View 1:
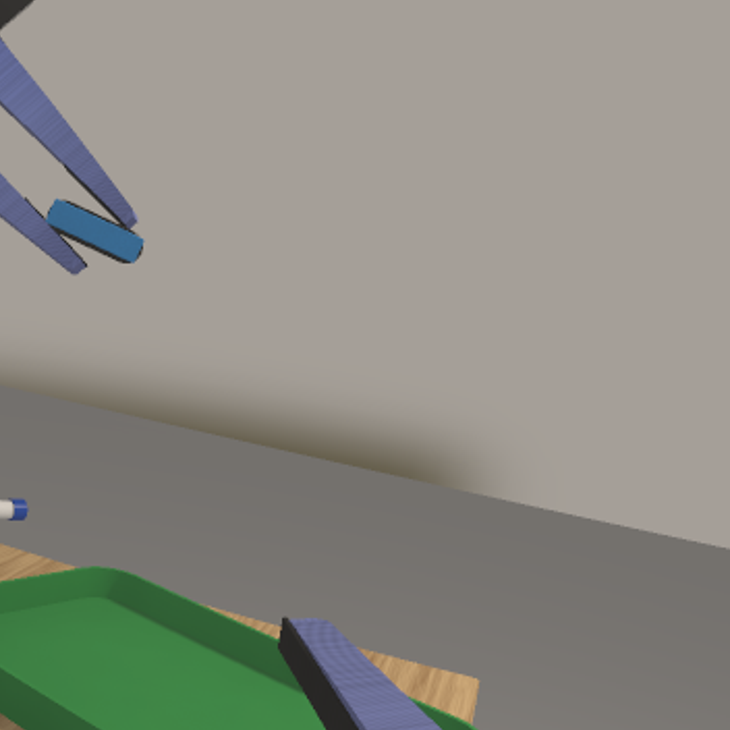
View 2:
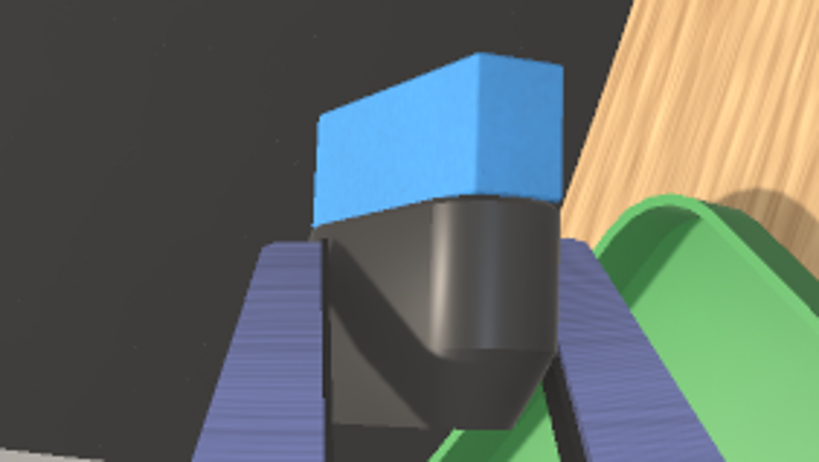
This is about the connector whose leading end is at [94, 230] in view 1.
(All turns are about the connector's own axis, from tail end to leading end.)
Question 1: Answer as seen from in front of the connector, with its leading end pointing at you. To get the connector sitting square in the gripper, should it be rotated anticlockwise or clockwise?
Clockwise
